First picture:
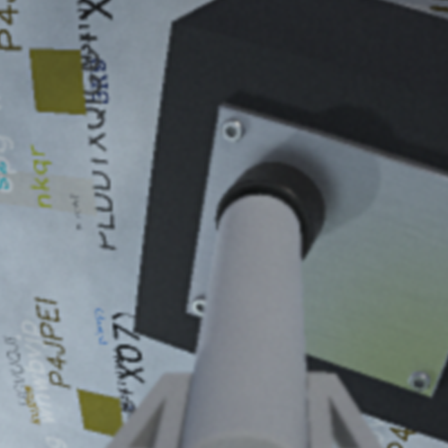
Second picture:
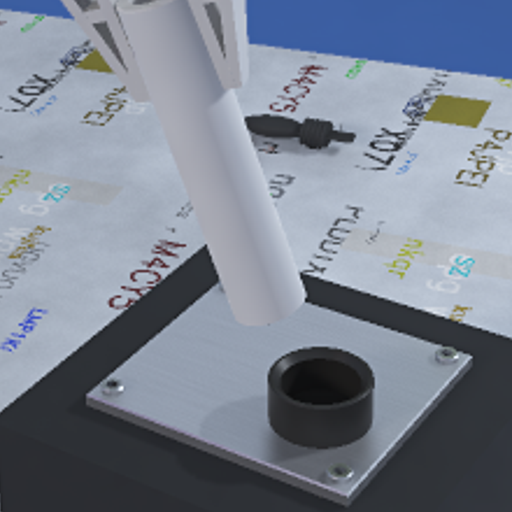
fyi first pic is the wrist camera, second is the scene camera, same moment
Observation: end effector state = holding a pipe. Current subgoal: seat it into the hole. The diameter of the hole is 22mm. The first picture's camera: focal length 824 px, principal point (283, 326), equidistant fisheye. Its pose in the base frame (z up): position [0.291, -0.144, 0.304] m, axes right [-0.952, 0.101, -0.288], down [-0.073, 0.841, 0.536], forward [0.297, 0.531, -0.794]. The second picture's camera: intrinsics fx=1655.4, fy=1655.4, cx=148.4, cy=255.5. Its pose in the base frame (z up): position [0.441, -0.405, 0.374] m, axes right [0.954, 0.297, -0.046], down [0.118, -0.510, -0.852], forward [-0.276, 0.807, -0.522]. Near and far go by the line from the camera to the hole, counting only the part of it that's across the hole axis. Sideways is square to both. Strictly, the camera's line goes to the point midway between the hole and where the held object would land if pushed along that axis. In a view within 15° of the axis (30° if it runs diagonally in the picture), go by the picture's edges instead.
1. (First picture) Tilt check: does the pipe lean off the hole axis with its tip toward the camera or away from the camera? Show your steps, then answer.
Tip at (259, 233)
50 mm back along its center line: (251, 345)
If it were straight, that would be at (175, 353)
The difference has a component of 42.6 px toward the camera
At about 4.1 px/mm, that's 42.6 / 4.1 = 10.4 mm
Its back end leans asin(10.4 / 50) = 12° that way, so its tip points away from the camera
Answer: Away

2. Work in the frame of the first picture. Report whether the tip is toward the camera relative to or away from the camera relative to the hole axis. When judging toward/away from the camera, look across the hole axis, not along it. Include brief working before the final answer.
The first picture: tip at (259, 233), hole at (263, 227)
The second picture: tip at (269, 304), hole at (320, 376)
Let g be the gap along the axis, d the offset away from the first picture's camera, and s the offset to the right in the first picture
s ≈ -0.1 mm
In the first picture it looks 1.7 mm out along the axis: 0.54 g + 0.84 d = 1.7
In the second picture it looks 18.1 mm out along the axis: 0.81 g + 0.38 d + 0.44 s = 18.1
Solving: g = 30.7 mm, d = -17.7 mm
Answer: Toward

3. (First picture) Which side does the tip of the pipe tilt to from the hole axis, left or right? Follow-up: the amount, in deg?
12 degrees left

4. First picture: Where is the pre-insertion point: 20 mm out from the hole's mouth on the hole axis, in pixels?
(239, 262)

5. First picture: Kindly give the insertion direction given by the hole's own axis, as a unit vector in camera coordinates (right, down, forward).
[0.29, -0.54, 0.79]

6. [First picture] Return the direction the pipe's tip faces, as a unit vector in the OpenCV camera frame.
[0.00, -0.50, 0.86]

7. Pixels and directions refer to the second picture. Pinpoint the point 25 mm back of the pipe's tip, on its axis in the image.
(239, 221)

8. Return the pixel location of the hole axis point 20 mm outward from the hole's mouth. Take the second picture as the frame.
(321, 314)

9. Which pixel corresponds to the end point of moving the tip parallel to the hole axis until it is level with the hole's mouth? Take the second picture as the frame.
(270, 400)

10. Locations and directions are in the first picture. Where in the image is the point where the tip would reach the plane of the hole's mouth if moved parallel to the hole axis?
(295, 182)
